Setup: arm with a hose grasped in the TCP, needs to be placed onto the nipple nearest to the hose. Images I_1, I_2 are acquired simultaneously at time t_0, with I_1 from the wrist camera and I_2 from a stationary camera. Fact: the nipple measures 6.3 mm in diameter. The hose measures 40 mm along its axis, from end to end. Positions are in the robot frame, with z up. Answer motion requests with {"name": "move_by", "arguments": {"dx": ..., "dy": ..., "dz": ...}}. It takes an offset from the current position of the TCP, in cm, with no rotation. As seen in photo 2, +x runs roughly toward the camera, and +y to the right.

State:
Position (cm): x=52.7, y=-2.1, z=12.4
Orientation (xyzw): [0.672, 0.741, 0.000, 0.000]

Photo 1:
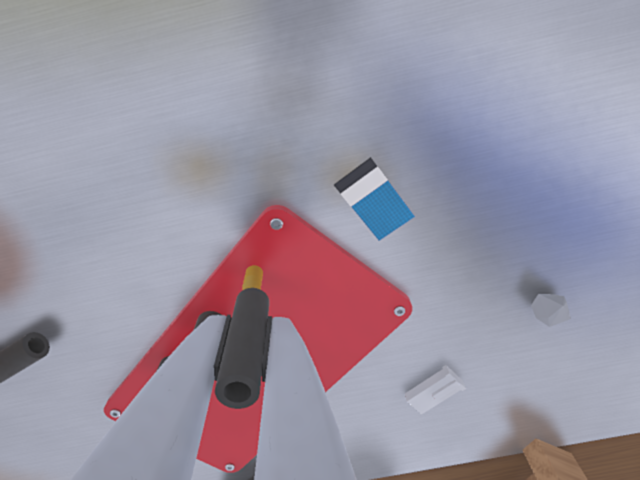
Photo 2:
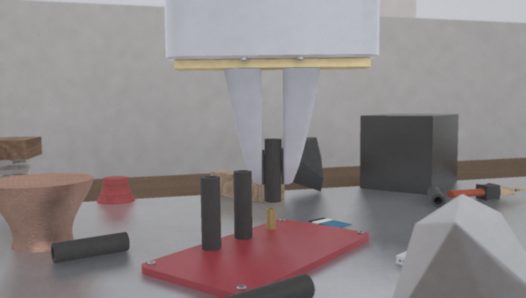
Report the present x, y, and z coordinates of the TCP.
x=52.7, y=-2.1, z=12.4
